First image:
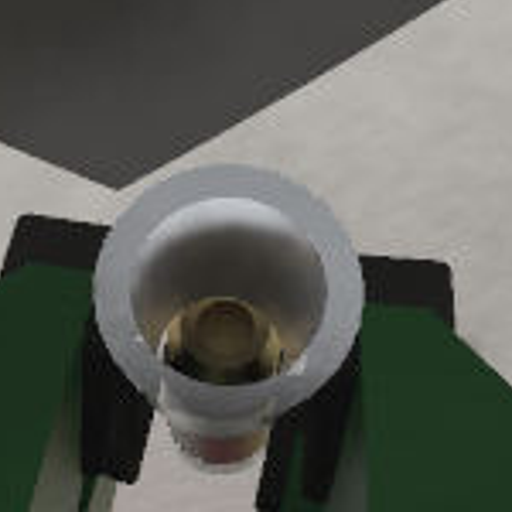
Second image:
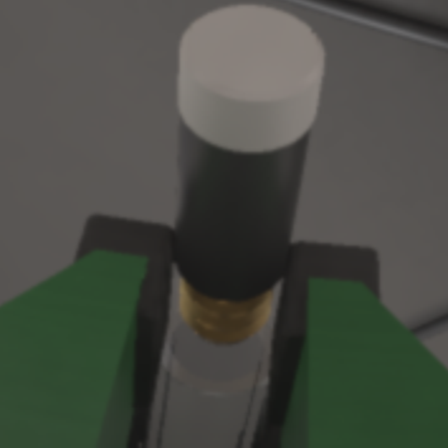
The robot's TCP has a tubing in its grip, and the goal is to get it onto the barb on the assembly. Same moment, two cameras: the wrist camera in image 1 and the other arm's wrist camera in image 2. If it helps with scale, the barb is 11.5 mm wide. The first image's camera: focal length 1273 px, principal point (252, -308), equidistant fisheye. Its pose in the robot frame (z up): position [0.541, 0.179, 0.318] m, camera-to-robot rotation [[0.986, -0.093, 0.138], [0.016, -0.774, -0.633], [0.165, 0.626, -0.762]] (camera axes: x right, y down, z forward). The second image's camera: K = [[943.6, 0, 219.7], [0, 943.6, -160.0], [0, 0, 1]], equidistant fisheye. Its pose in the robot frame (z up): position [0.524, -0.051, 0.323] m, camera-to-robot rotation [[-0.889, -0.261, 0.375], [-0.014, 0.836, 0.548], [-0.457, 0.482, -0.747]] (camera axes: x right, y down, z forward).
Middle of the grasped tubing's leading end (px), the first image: (220, 356)
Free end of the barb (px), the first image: (225, 326)
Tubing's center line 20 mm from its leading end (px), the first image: (223, 336)
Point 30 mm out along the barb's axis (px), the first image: (229, 215)
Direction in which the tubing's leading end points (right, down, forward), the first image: [-0.03, 0.57, 0.82]
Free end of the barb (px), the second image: (223, 316)
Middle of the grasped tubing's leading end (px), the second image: (217, 346)
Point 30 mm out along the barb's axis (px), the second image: (212, 417)
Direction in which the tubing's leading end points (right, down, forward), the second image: [0.11, -0.94, -0.31]
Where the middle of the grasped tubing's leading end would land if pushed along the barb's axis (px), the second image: (218, 339)
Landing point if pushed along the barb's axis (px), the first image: (220, 361)

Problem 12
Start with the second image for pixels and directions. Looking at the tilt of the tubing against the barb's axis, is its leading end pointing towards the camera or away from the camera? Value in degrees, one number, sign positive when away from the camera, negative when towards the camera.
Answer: 10

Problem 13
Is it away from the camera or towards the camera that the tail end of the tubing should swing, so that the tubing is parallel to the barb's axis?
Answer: Away

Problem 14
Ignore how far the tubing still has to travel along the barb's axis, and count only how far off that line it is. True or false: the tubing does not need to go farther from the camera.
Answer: False

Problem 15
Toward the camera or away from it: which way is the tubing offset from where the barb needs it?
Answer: Toward

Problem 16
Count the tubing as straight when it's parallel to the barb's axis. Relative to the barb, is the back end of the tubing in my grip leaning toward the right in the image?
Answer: No

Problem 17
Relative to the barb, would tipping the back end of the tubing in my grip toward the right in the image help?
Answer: Yes

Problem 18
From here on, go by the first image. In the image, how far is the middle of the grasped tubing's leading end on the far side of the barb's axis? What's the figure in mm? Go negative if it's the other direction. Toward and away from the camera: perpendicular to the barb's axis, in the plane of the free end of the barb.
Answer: -3.7

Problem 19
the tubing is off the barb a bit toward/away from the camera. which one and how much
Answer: toward, 3.7 mm
